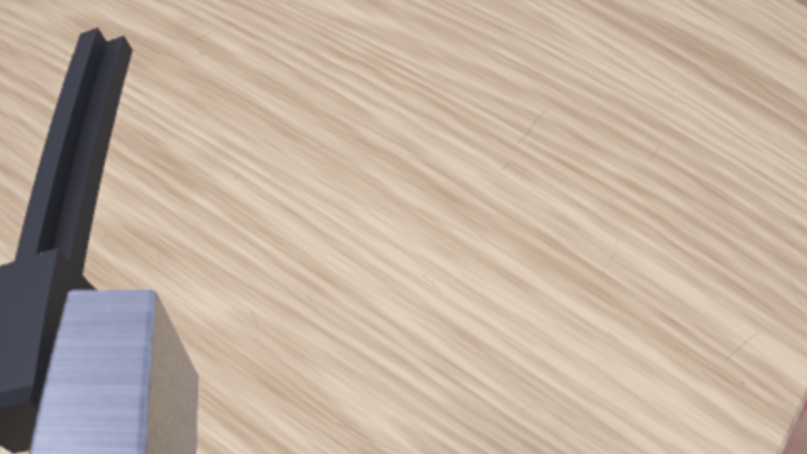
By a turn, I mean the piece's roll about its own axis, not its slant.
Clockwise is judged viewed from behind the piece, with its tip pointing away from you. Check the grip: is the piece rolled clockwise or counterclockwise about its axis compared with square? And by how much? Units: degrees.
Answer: 12° counterclockwise
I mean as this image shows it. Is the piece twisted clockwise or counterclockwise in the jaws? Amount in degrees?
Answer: 12° counterclockwise
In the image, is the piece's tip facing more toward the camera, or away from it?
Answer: away
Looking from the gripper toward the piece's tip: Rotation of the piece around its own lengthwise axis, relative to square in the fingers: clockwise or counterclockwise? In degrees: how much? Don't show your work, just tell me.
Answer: 12° counterclockwise
